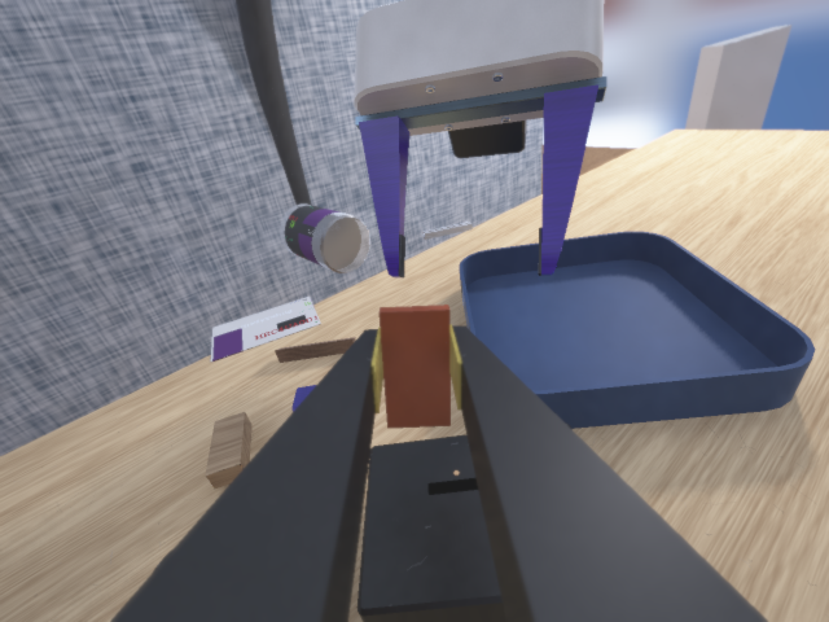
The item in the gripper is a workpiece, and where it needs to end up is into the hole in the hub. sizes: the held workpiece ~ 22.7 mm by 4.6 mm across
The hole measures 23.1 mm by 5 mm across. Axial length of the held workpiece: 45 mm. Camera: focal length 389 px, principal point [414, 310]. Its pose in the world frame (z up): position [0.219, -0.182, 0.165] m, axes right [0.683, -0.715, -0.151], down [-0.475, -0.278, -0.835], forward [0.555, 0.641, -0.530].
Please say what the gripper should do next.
Swing the workpiece's top 7° to the left and 11° toward the viewer, pivoting on its lower end. Move the workpiece 10.2 mm to the right and 9.0 mm toward the viewer. Then guide it straight in.
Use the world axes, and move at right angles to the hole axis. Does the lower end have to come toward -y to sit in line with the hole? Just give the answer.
Yes
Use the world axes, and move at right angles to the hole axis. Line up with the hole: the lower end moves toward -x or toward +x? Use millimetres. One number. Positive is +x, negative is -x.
1.9
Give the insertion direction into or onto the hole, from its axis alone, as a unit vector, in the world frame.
[0.00, 0.00, -1.00]
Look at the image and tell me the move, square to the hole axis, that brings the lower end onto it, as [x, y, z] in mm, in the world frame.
[1.9, -13.5, 0.0]
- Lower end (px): [418, 423]
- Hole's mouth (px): [458, 485]
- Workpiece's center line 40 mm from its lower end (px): [414, 321]
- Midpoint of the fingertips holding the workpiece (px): [415, 346]
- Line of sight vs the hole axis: 33°
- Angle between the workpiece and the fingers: 90°
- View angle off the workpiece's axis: 53°
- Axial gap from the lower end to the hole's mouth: 27.4 mm
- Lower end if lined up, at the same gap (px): [450, 438]
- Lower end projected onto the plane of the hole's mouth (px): [428, 470]
